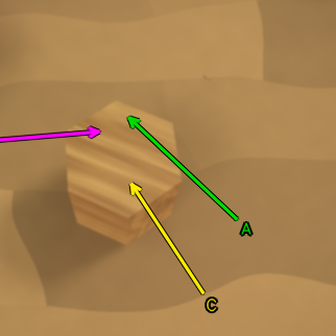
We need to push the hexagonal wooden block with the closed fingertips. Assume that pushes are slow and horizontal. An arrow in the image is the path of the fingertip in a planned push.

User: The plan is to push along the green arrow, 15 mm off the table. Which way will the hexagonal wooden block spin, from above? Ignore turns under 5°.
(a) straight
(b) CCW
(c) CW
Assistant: b
